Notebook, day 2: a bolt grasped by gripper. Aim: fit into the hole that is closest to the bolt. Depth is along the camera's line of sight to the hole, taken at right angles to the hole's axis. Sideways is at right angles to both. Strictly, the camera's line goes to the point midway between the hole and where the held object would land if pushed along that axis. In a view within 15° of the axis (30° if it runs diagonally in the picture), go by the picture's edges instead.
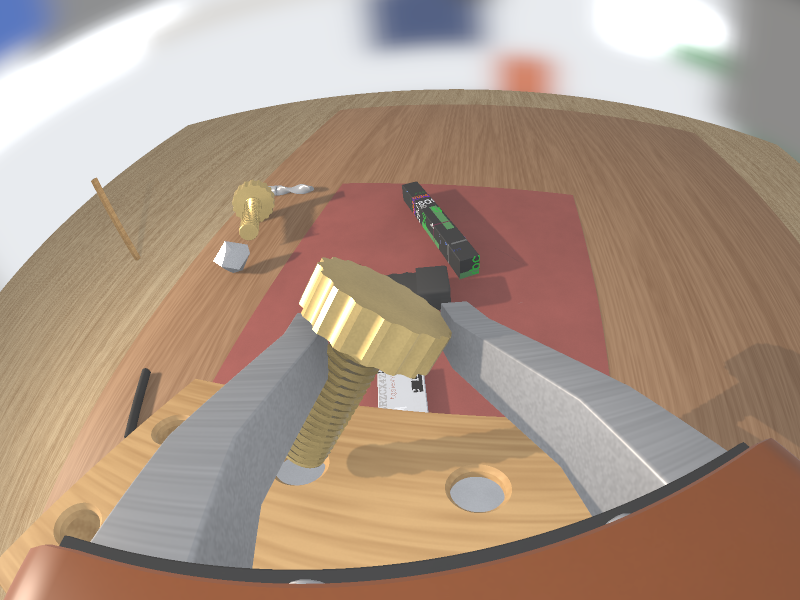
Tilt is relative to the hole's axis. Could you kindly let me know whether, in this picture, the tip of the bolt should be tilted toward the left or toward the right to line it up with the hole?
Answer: The tip should be tilted toward the right.
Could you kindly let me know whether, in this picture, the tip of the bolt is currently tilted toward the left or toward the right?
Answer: The tip is tilted toward the left.
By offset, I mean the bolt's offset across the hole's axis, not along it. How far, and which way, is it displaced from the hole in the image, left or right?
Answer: 2.6 mm right
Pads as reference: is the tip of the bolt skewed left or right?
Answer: left
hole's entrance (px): [299, 463]
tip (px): [302, 450]
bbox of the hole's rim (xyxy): [274, 446, 324, 481]
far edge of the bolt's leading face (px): [300, 434]
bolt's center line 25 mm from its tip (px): [326, 405]
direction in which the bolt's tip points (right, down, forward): [-0.48, 0.84, 0.25]
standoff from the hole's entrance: 0.74 cm
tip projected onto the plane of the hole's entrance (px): [305, 463]
